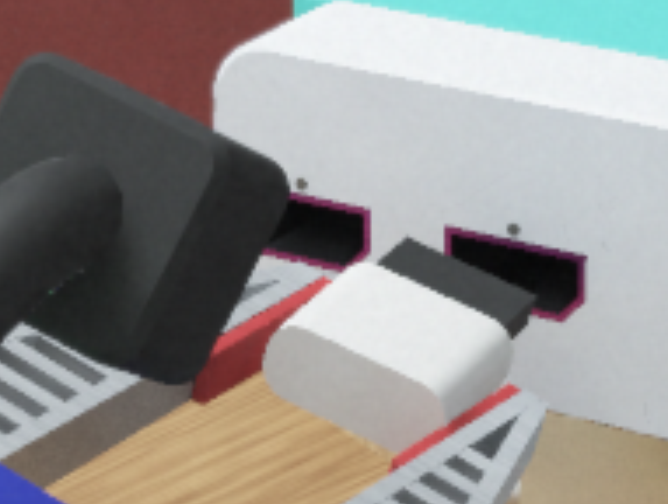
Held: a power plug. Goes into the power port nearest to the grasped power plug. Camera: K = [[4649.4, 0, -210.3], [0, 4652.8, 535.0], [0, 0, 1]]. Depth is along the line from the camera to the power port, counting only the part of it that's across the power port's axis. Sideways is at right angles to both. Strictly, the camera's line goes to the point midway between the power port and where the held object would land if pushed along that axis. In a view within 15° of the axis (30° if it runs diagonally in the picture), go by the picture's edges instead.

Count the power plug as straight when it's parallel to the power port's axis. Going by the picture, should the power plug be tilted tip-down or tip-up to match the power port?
tip-down
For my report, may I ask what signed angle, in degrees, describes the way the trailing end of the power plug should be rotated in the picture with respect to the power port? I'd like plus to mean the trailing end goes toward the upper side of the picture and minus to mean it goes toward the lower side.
+6°
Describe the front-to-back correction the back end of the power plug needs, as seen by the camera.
Leaning away from the camera
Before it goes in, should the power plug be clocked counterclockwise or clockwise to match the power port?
counterclockwise
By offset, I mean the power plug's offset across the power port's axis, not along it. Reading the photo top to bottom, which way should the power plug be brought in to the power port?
Toward the bottom
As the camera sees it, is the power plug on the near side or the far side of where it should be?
the far side
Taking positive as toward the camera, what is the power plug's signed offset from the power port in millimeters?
-3.0 mm
